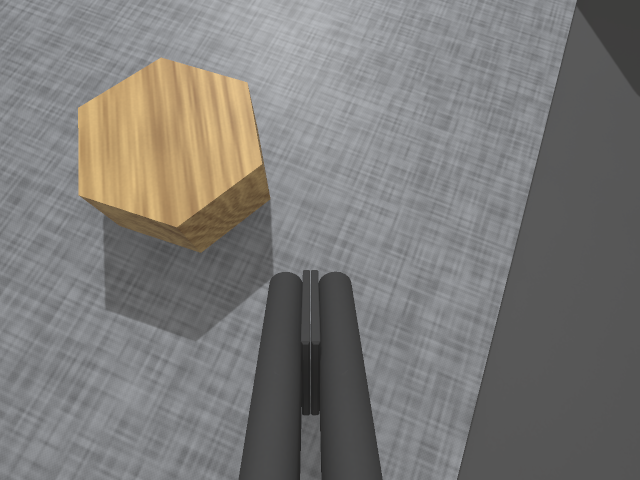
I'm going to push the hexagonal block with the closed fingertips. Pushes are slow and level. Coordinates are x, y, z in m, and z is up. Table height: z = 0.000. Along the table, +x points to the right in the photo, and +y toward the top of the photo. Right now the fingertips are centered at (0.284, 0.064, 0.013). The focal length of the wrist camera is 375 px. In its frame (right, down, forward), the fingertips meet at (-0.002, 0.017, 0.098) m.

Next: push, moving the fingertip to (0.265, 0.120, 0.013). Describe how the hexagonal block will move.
It slides, and turns counterclockwise by about 40° (seen from above).

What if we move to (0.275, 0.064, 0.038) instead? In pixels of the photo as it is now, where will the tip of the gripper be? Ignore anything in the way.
(263, 283)

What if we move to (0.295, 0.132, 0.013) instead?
(347, 90)

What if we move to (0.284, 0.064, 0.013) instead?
(310, 304)
